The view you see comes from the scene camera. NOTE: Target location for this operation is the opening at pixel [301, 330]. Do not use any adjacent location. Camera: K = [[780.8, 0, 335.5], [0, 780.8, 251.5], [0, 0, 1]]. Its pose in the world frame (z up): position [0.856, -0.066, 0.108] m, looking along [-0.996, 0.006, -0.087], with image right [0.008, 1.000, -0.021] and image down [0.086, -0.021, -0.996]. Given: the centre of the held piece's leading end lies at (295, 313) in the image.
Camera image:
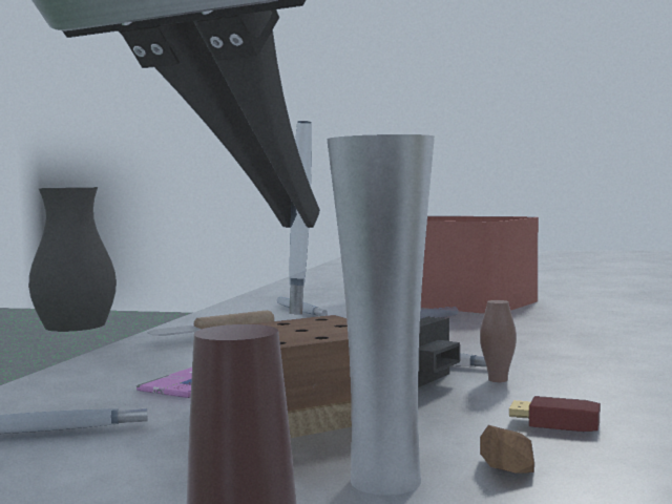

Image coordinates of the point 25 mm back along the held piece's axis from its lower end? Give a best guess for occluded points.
(298, 258)

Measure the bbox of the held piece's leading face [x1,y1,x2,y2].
[288, 313, 302, 314]

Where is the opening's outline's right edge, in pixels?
(308, 330)

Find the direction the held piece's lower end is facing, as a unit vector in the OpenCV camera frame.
[-0.04, 1.00, -0.03]

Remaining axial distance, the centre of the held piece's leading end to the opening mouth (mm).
11.2 mm

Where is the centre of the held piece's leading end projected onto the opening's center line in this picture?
(301, 307)

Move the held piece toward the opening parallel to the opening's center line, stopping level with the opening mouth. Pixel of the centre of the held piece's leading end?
(296, 338)

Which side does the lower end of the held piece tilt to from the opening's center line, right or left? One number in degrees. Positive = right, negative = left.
-4

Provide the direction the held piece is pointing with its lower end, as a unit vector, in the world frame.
[0.11, -0.07, -0.99]

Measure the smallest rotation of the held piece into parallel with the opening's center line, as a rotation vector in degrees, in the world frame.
[4, 7, 0]

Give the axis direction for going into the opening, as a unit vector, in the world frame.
[0.00, 0.00, -1.00]

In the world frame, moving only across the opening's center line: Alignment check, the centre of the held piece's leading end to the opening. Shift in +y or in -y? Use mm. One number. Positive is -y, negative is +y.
-1.8

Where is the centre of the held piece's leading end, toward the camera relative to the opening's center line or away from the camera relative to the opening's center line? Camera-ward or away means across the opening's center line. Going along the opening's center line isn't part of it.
Toward

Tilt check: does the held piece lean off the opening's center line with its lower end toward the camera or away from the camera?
Toward
